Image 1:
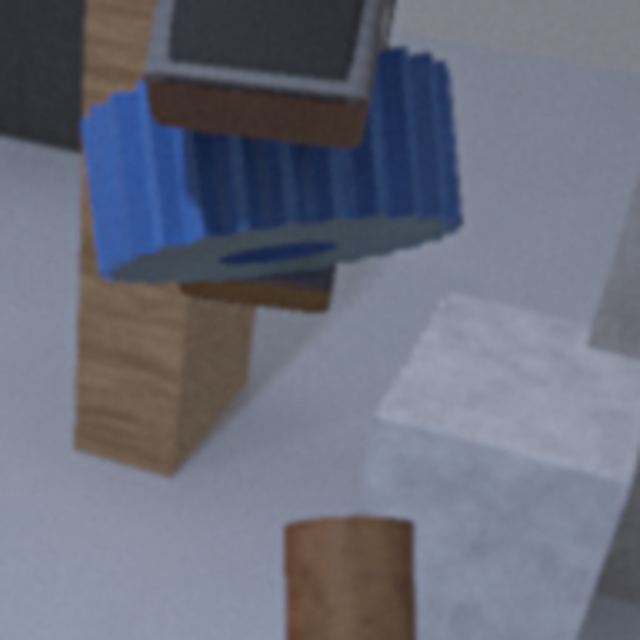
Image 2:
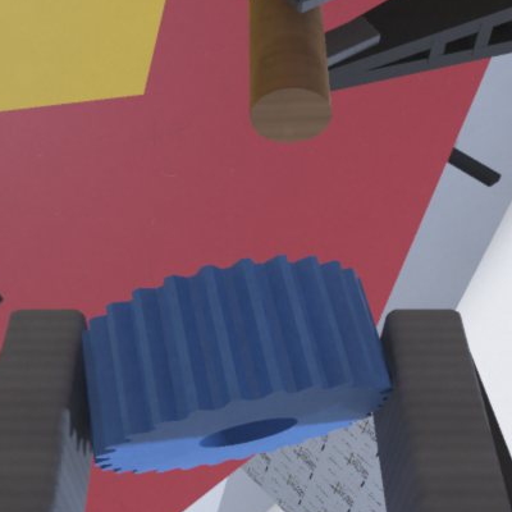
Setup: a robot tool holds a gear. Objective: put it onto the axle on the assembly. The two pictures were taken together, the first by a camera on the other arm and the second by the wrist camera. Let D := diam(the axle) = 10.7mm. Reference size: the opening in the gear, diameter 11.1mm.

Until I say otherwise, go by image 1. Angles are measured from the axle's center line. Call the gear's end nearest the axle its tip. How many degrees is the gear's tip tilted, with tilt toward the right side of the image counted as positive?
5°

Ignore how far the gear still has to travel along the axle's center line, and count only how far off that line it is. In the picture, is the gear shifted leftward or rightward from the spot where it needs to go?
It's shifted leftward.

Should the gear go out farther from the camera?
No

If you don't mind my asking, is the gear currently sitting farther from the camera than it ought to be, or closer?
farther

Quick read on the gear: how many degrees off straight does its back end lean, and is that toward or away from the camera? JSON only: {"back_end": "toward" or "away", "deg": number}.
{"back_end": "toward", "deg": 13}
